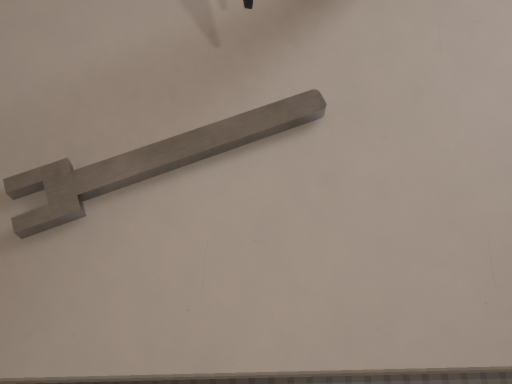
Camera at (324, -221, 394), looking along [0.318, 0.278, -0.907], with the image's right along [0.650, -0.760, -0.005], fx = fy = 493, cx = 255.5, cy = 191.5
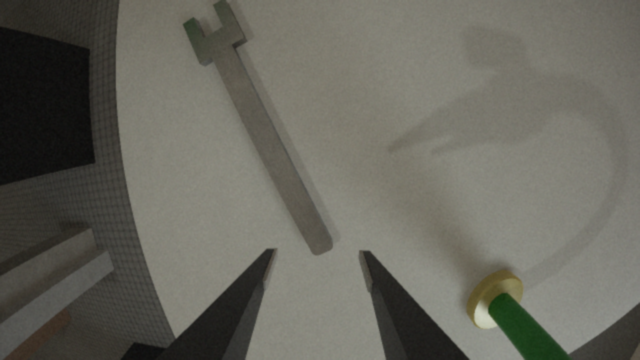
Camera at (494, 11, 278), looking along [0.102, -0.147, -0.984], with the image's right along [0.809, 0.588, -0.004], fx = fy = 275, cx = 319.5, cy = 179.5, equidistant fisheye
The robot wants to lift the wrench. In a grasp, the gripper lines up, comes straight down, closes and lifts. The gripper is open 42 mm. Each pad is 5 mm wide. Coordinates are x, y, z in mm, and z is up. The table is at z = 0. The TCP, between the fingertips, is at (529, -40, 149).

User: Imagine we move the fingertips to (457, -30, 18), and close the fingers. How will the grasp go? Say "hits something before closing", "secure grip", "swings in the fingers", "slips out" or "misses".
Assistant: misses
